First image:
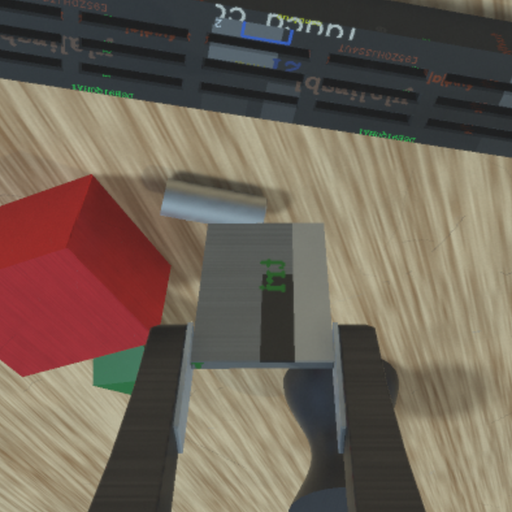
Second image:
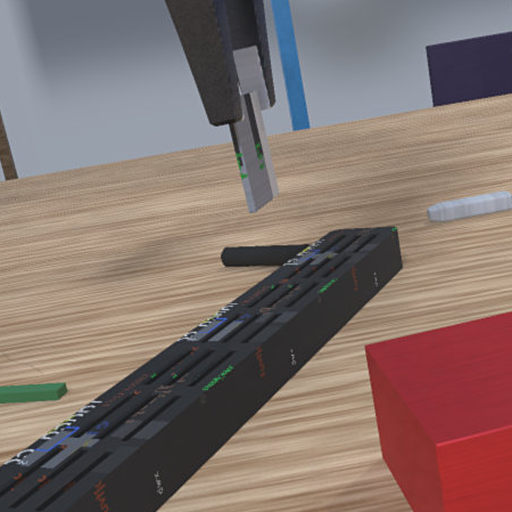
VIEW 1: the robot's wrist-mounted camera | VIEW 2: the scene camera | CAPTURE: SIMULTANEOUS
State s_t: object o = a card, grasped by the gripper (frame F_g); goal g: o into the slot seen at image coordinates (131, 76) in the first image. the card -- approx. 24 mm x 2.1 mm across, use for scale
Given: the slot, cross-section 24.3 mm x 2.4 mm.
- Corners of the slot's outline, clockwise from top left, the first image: (81, 63), (182, 80), (181, 88), (81, 72)
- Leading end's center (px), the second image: (265, 203)
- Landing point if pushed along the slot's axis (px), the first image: (270, 116)
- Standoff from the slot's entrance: 0.0367 m
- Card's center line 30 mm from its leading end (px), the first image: (262, 354)
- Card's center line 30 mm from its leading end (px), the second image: (242, 102)
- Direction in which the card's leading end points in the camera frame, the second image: [0.20, 0.95, 0.26]
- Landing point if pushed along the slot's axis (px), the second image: (286, 318)
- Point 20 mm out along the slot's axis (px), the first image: (113, 128)
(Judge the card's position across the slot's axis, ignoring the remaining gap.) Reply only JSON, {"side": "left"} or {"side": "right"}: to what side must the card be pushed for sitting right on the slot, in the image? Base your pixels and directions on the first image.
{"side": "left"}
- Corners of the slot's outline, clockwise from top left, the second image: (185, 385), (230, 348), (238, 348), (192, 385)
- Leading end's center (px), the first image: (266, 226)
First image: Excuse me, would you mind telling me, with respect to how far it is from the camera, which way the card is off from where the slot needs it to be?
Too far from the camera
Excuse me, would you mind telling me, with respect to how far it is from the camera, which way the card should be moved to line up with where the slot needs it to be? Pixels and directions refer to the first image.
Nearer the camera
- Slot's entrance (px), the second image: (212, 366)
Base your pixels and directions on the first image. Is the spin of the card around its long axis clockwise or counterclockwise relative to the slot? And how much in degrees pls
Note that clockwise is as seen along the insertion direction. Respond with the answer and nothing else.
Counterclockwise, 10.9 degrees
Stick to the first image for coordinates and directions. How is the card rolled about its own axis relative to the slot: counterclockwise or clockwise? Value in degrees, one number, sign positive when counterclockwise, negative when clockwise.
10.9
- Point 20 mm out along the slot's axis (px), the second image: (198, 298)
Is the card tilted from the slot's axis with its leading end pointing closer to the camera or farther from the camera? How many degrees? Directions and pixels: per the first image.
Farther, 2.7 degrees
